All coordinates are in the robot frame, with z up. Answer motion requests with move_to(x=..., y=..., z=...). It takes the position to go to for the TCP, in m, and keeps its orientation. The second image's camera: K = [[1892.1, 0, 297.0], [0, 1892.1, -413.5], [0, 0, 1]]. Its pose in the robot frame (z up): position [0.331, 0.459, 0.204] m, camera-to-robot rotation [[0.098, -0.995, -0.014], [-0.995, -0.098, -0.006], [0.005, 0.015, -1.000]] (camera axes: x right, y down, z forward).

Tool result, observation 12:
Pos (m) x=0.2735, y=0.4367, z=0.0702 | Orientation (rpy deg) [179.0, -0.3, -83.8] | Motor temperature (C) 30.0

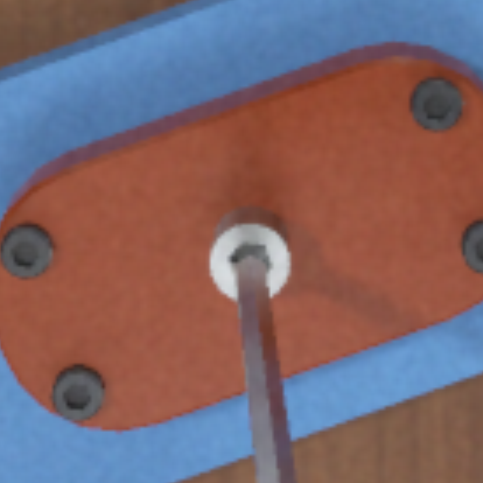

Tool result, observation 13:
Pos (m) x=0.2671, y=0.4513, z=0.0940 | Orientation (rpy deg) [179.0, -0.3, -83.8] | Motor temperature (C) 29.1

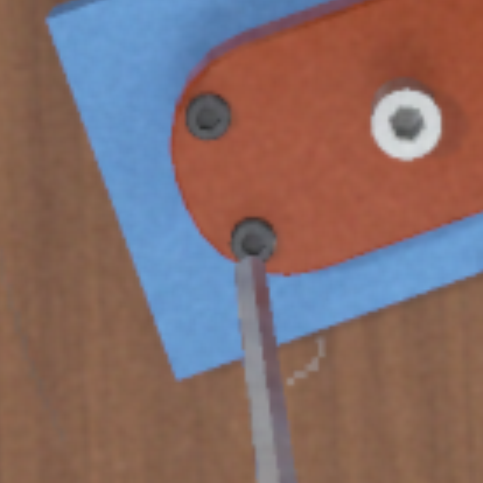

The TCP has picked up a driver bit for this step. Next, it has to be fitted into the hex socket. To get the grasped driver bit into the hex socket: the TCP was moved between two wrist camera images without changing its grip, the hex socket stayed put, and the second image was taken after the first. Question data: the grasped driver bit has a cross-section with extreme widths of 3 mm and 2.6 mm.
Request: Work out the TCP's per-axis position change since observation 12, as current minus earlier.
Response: x=-0.0064, y=0.0146, z=0.0238
